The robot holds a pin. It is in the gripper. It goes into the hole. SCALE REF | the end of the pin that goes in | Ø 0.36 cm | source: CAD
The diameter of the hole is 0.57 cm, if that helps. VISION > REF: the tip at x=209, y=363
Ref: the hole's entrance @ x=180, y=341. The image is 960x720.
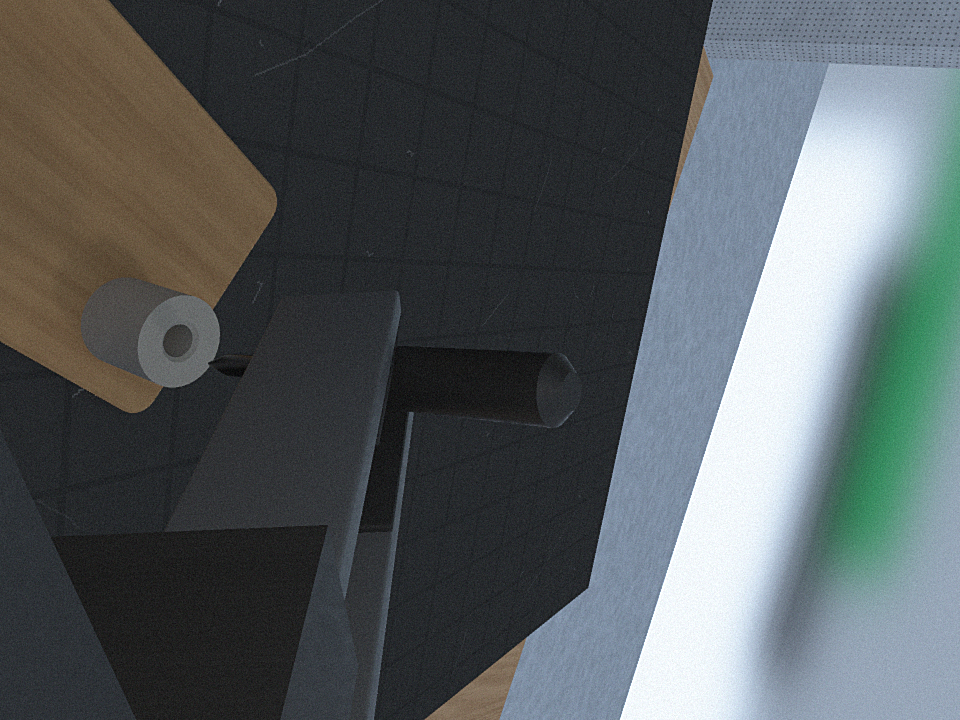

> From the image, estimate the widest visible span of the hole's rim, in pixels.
34 px

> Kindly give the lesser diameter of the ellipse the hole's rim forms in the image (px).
28 px

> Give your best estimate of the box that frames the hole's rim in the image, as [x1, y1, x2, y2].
[165, 325, 195, 358]

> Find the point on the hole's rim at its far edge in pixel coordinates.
x=193, y=346

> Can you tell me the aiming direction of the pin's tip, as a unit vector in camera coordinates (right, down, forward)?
[-0.81, -0.05, 0.59]

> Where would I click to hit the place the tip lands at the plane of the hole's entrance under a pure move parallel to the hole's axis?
x=184, y=354

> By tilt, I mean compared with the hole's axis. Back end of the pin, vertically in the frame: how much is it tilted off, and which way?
10°, up

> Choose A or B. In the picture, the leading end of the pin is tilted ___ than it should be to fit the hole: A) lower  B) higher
A

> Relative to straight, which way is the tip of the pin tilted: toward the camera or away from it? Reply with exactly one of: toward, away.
away

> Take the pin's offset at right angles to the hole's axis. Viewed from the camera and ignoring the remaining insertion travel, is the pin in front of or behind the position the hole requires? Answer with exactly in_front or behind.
behind

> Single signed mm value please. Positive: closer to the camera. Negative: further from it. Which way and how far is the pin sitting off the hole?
-2
